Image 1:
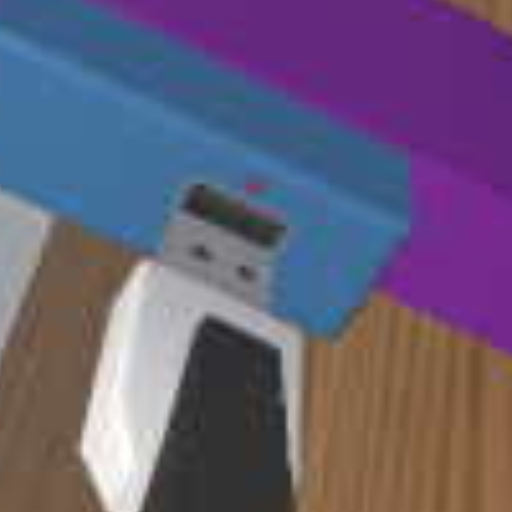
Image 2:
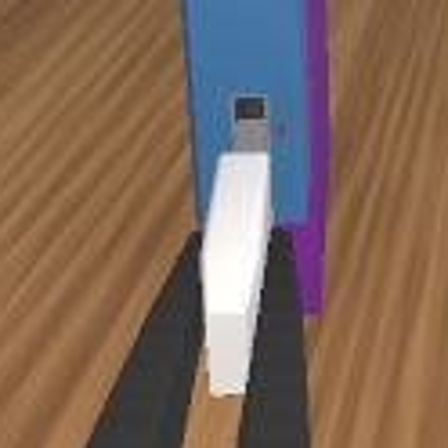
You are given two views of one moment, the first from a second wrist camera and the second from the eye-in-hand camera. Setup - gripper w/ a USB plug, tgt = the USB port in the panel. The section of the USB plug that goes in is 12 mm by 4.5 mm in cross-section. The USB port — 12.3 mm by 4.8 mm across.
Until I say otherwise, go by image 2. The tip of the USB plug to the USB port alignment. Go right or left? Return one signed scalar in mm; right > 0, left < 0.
-1.0
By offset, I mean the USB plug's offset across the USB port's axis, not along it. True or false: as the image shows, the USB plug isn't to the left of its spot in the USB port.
True
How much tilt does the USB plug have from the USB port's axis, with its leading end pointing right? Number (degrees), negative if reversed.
-2
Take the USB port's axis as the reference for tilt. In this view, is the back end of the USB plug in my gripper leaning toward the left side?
No
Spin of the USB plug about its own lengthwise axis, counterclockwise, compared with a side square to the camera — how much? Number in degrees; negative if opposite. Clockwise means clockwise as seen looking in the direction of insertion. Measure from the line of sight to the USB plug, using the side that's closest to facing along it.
+8
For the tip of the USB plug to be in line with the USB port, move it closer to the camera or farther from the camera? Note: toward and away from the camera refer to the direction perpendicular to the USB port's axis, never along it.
Farther
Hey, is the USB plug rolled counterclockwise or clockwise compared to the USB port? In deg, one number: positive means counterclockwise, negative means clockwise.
0
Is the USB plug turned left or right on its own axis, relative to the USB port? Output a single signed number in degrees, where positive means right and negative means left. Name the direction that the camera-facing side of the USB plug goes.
0
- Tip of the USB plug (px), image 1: x=217, y=245
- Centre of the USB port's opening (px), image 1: x=232, y=218
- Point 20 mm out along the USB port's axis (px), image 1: x=216, y=344
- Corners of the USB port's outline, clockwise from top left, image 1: x=195, y=181, x=288, y=225, x=268, y=255, x=176, y=212
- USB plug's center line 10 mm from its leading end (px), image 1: x=209, y=306
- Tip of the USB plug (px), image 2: x=253, y=150
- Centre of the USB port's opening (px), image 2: x=250, y=129
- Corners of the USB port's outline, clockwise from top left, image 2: x=234, y=98, x=263, y=97, x=266, y=160, x=238, y=161
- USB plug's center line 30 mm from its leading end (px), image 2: x=233, y=309
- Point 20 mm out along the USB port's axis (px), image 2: x=234, y=219
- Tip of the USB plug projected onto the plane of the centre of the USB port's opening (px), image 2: x=259, y=119
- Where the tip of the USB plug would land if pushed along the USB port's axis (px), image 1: x=223, y=202
